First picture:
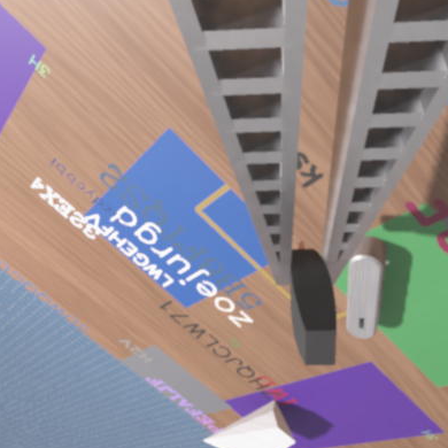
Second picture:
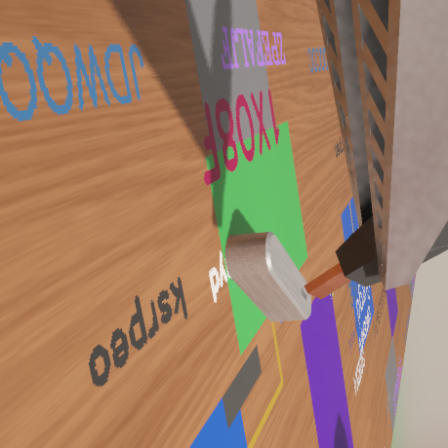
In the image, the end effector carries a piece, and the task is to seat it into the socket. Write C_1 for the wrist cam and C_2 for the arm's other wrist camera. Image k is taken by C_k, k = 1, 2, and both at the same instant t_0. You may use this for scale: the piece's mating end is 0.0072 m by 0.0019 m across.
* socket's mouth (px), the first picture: (361, 323)
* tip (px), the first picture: (300, 250)
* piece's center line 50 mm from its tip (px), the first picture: (314, 320)
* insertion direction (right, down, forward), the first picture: [0.34, -0.65, 0.67]
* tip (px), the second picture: (313, 293)
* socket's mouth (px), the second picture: (303, 294)
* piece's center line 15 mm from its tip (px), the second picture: (365, 260)
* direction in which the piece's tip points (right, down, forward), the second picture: [-0.76, 0.53, 0.37]
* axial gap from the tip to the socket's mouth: 0.016 m
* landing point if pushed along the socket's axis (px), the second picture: (248, 297)
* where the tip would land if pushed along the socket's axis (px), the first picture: (312, 221)

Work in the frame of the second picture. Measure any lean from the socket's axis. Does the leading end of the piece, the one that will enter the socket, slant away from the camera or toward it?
away

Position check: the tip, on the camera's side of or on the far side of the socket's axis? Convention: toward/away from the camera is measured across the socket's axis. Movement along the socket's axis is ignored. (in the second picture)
camera's side

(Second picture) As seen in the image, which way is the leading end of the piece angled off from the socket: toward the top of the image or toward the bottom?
bottom

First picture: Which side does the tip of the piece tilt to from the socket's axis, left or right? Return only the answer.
left

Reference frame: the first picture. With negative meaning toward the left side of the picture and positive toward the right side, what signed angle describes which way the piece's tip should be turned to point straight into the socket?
+14.5°
